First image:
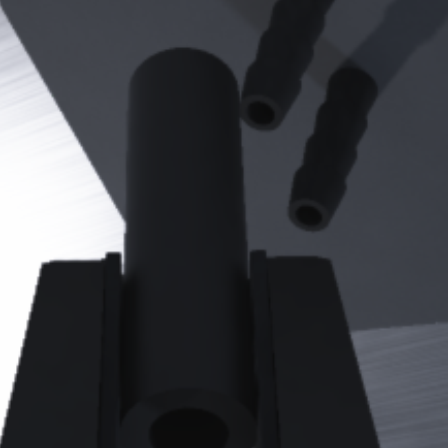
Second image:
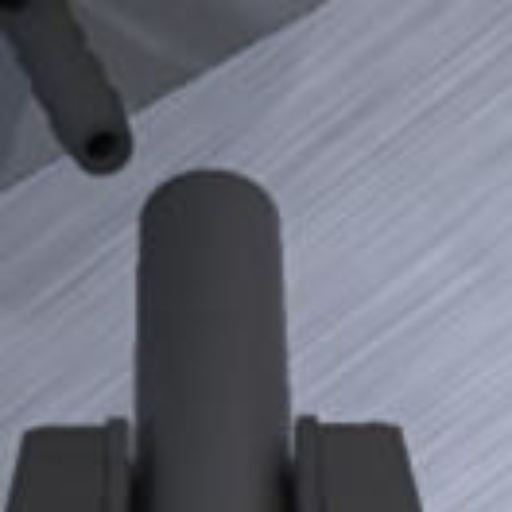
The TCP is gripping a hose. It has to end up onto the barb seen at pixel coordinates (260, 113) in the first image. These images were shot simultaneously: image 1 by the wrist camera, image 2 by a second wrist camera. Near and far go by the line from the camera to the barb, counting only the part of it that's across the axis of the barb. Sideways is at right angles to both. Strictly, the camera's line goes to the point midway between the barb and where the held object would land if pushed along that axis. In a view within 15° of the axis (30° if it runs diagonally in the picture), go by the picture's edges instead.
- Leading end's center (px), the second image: (209, 226)
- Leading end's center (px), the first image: (183, 92)
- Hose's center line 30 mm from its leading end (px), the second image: (213, 463)

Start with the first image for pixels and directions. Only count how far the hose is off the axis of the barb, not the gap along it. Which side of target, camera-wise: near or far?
Near.

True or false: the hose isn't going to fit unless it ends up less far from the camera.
False

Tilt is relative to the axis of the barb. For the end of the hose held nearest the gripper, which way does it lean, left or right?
right
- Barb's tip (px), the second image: (104, 148)
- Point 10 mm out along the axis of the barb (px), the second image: (136, 209)

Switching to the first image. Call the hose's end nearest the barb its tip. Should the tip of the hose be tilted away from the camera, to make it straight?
No
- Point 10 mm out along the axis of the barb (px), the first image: (238, 169)
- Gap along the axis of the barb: 0.57 cm
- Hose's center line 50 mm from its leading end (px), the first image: (188, 424)
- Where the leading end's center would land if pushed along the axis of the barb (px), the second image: (190, 192)

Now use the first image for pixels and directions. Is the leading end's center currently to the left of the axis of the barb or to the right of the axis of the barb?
Left

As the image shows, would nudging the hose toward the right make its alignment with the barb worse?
No
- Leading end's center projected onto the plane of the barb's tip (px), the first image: (197, 61)
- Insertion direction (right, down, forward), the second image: [-0.32, -0.66, 0.68]

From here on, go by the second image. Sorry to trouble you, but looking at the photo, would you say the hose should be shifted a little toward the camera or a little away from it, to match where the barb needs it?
toward
